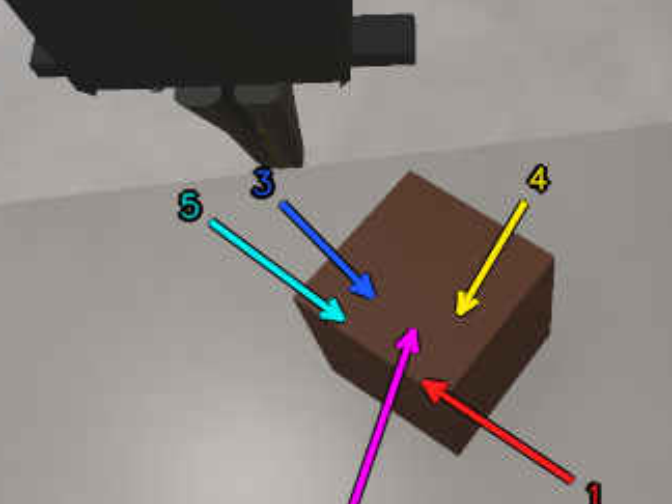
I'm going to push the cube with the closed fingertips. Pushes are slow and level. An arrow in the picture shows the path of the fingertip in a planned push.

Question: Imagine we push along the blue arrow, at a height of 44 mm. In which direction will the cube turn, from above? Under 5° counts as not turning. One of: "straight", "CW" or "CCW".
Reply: CCW
